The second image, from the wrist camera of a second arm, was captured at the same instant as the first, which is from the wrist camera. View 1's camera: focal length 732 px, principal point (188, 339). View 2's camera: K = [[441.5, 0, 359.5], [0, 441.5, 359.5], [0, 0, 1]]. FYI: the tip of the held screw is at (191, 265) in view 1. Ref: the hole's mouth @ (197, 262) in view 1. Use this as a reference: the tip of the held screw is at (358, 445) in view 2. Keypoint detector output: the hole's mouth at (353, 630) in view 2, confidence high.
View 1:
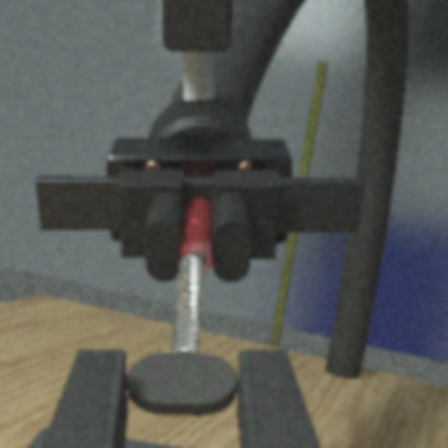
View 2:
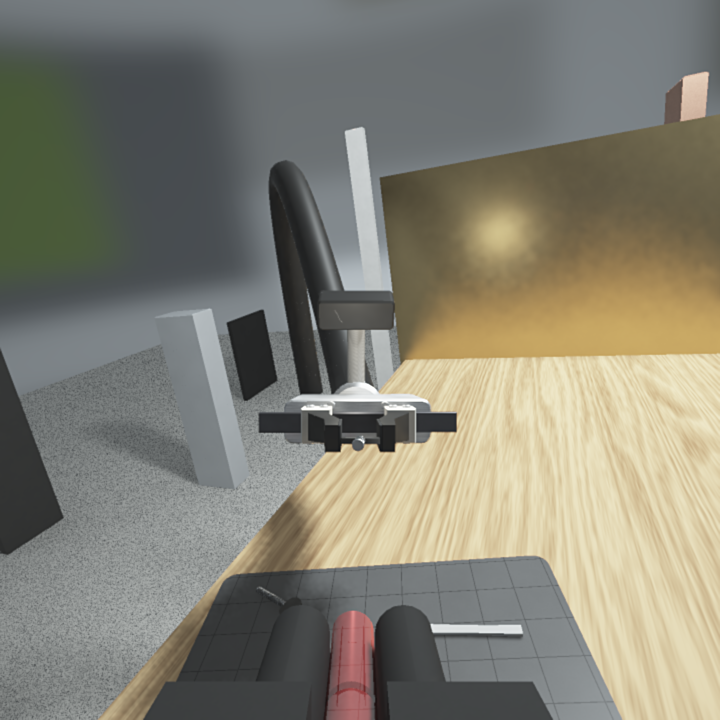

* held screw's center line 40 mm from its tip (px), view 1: (181, 393)
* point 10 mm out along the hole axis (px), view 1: (197, 275)
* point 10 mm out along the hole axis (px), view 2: (353, 606)
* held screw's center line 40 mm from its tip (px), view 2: (360, 440)
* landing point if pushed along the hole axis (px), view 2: (356, 502)
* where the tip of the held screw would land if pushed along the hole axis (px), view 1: (195, 167)
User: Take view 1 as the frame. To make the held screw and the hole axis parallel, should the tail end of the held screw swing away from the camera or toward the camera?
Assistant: toward
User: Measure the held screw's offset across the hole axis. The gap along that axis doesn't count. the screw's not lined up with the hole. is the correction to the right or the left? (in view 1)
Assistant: to the right
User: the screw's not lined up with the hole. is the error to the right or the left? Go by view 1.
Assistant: to the left
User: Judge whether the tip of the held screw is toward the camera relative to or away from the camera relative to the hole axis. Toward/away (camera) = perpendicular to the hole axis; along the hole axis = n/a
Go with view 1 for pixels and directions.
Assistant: toward
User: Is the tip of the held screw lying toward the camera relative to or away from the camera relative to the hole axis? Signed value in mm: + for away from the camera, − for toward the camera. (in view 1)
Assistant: -30
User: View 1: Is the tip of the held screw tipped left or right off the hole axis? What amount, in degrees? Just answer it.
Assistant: right, 1°
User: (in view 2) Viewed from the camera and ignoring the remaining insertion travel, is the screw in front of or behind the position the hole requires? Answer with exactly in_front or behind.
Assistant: in_front
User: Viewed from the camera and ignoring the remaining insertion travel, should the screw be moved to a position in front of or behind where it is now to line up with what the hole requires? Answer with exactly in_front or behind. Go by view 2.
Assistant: behind
